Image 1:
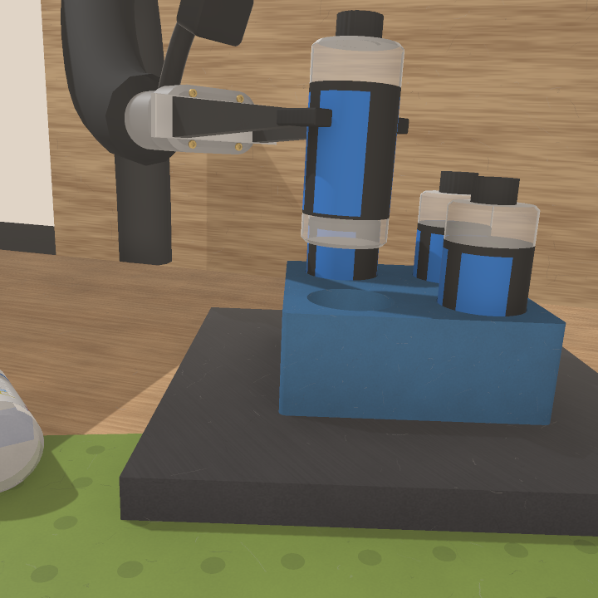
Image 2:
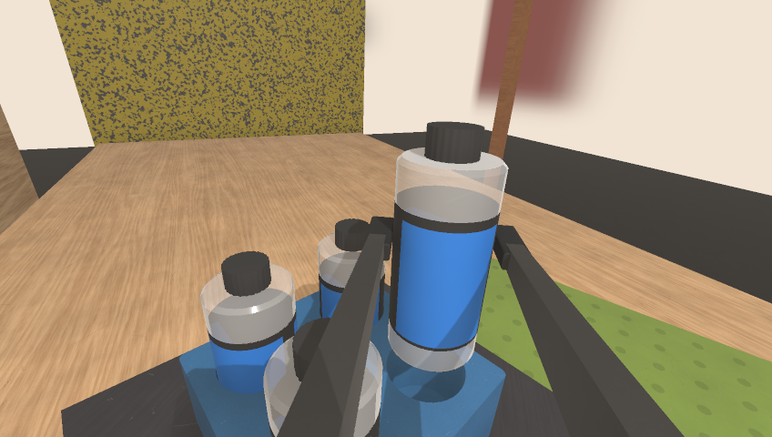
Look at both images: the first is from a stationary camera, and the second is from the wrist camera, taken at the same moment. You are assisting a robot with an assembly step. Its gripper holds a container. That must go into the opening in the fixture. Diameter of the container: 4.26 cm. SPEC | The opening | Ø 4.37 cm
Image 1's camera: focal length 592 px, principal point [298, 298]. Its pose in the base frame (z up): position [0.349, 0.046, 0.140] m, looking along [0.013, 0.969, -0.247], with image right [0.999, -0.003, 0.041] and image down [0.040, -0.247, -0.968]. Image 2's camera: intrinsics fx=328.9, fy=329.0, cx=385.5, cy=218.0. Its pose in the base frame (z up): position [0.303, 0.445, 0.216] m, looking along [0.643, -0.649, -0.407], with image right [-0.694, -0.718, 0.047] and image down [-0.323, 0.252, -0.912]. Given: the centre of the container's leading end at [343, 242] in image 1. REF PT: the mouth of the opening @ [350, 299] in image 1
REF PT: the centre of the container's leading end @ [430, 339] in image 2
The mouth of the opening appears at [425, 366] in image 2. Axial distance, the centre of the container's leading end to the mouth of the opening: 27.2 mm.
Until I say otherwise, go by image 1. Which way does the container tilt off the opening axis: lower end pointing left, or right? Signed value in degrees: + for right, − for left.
-1
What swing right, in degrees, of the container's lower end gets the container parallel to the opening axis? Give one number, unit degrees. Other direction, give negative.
1
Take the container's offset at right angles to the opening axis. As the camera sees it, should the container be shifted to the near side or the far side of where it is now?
the near side
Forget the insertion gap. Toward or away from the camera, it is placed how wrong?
Too far away from the camera
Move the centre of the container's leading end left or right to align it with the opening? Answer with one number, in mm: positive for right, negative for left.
5.4
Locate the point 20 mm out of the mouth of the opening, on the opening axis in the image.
[353, 259]
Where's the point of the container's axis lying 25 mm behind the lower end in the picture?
[347, 191]
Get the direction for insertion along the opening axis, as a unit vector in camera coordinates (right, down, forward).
[-0.04, 0.97, 0.25]
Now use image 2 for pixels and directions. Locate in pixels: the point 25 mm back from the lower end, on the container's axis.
[435, 298]
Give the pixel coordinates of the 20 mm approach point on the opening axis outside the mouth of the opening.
[429, 338]
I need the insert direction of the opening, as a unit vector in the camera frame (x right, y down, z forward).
[-0.05, 0.91, 0.41]
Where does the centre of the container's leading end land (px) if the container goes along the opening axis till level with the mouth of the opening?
[425, 378]
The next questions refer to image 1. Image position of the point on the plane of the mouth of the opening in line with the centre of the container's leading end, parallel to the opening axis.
[340, 295]
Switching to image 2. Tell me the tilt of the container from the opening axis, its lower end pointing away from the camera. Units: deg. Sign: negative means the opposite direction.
0
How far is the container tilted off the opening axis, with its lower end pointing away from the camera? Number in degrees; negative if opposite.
0
